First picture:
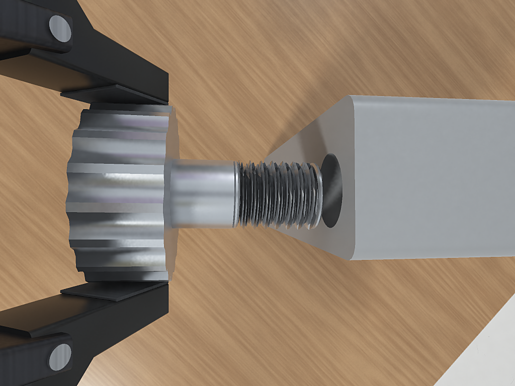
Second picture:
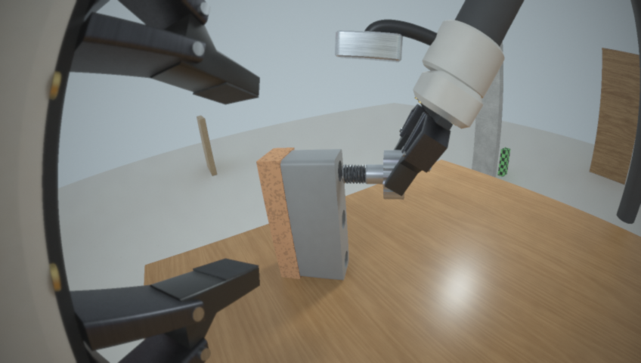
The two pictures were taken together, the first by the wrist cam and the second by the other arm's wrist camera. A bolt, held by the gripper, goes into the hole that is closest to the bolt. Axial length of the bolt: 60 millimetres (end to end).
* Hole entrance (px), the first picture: x=329, y=190
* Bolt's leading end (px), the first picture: x=314, y=195
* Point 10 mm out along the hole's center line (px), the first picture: x=294, y=190
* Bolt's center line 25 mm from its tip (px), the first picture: x=229, y=194
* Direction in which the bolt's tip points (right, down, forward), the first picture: [0.99, 0.02, 0.13]
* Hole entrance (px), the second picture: x=340, y=170
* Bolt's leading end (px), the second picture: x=343, y=174
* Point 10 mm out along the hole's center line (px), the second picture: x=350, y=171
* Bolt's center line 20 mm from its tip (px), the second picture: x=363, y=174
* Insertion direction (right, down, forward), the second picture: [-0.96, -0.01, 0.26]
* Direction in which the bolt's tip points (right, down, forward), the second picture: [-0.96, -0.02, 0.28]
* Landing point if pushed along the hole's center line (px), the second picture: x=340, y=174
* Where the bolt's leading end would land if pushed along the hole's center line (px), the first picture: x=325, y=195

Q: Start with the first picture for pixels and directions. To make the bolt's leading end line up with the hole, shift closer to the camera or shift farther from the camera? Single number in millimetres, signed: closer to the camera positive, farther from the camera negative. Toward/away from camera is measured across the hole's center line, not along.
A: 3.8

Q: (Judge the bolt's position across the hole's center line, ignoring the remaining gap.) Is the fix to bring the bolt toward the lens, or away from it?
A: Toward the lens, 3.8 mm.

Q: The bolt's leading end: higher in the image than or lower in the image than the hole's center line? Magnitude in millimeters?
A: 1.5 mm lower

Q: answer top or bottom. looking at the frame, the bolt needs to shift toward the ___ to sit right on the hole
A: top

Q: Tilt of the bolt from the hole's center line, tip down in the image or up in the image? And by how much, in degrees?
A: 1° down

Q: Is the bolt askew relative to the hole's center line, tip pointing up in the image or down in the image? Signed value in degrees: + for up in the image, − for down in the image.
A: -1

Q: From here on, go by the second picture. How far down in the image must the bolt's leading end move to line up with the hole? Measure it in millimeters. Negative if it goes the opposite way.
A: -3.0

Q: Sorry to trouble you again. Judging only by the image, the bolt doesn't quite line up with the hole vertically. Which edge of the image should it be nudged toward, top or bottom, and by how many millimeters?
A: Top, 3.0 mm
